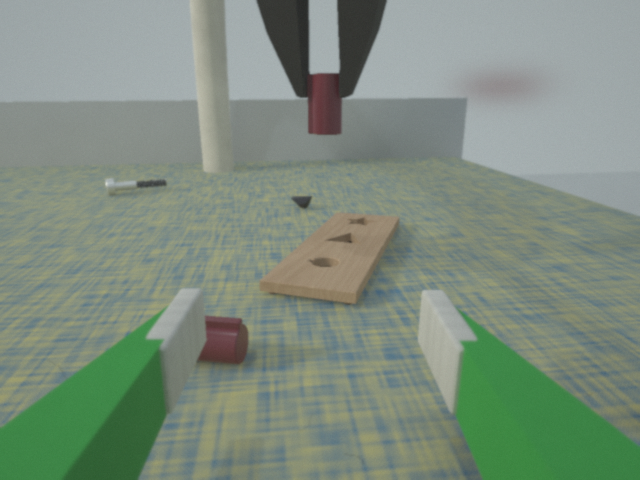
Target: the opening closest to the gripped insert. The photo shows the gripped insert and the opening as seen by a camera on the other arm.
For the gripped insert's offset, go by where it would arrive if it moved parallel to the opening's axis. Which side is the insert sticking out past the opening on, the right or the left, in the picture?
right
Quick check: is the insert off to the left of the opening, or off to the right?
It's off to the right.
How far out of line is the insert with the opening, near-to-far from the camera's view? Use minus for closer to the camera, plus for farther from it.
+3.5 mm
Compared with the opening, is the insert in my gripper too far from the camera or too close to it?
It's too far from the camera.
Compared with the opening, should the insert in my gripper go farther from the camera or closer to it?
It should go closer to the camera.
